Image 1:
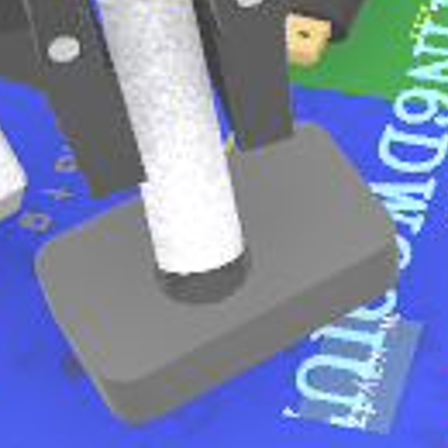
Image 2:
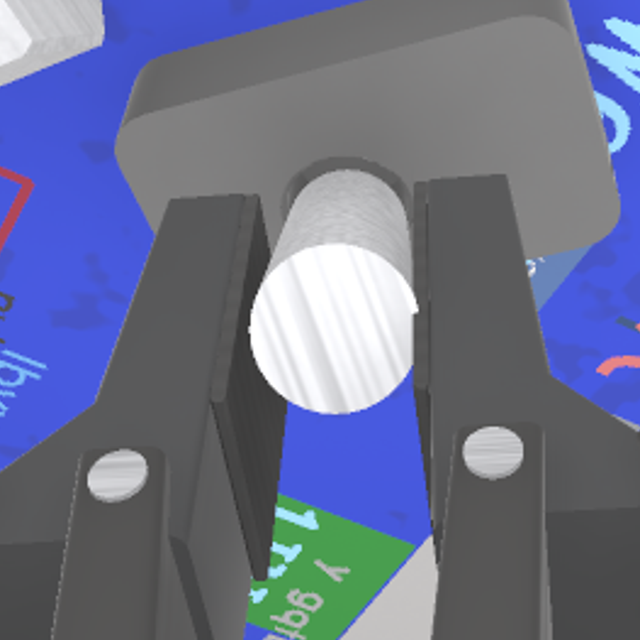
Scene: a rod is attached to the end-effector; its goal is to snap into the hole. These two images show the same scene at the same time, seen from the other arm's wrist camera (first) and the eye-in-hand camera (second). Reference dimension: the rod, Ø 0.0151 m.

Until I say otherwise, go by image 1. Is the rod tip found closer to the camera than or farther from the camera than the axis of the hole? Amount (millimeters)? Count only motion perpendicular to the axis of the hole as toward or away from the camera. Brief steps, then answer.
Image 1: leading end at [201, 253], hole at [203, 266]
Image 2: leading end at [347, 230], hole at [347, 210]
Let g be the gap along the axis, d the offset away from image 1's camera, and s the offset to the right in image 1
s ≈ 0.2 mm
In image 1 it looks 2.2 mm out along the axis: 0.6 g + 0.8 d = 2.2
In image 2 it looks 2.5 mm out along the axis: 0.63 g - 0.78 d - 0.09 s = 2.5
Solving: g = 3.8 mm, d = -0.1 mm
=> closer, 0.1 mm

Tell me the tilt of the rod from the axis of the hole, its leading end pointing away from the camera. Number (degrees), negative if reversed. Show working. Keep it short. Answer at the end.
If it were straight, the rod would be seen about 38° from end-on
It's seen about 67° from end-on
Its rear end leans 67 - 38 = 29° farther from the camera, so its leading end points closer to the camera
=> -29
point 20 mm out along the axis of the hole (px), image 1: [184, 197]
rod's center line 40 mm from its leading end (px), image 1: [153, 39]
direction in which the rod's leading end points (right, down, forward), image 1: [0.12, 0.92, 0.38]
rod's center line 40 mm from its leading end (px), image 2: [338, 305]
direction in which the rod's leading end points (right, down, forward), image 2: [-0.01, -0.04, 1.00]
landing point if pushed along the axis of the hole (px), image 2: [348, 210]
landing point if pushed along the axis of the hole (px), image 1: [204, 266]
